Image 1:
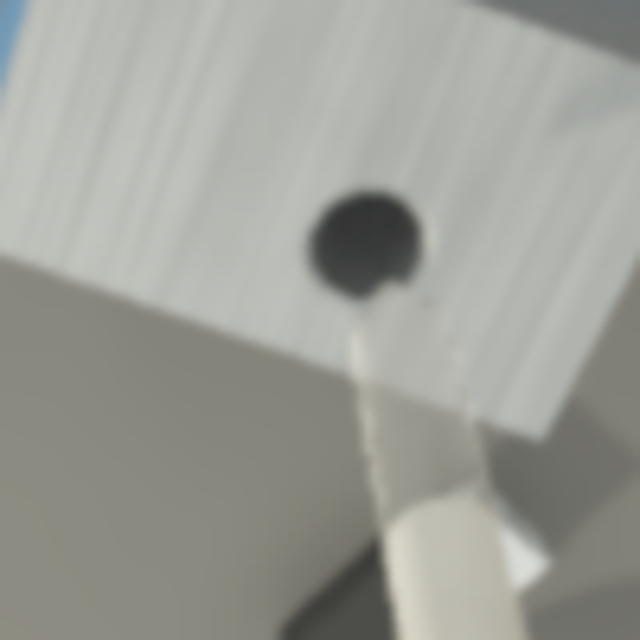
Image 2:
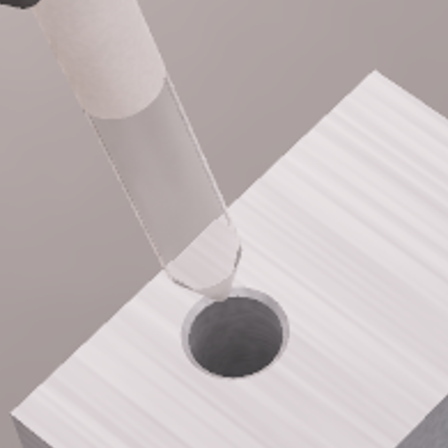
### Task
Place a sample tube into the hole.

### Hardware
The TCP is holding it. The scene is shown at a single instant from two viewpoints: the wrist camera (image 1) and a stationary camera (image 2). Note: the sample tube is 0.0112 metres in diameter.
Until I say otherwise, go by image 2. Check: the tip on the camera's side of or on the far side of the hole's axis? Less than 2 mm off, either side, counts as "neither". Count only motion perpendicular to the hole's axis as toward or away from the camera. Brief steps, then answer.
Image 2: tip at x=220, y=293, hole at x=235, y=333
Image 1: tip at x=390, y=292, hole at x=369, y=250
Let g be the gap along the axis, d the offset away from image 2's camera, and s the offset to the right in image 2
s ≈ -1.1 mm
In image 2 it looks 5.8 mm out along the axis: 0.53 g + 0.85 d = 5.8
In image 1 it looks 1.8 mm across the axis (right is positive): -0.93 d - 0.36 s = 1.8
Solving: g = 13.4 mm, d = -1.5 mm
Final answer: neither
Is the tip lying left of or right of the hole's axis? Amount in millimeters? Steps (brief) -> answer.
Tip at x=220, y=293, hole at x=235, y=333
Gap along the axis ≈ 13.3 mm
Pushed straight in, it lands at x=229, y=343
Its miss has a component of 7.6 px left
Scale that way ≈ 6.91 px/mm
Offset = 7.6 / 6.91 = 1.1 mm
Final answer: 1.1 mm left
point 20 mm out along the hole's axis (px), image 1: x=377, y=314
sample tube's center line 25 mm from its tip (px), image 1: x=415, y=412
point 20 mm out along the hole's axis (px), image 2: x=222, y=255
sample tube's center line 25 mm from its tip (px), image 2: x=172, y=191
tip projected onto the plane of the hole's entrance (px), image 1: x=384, y=251
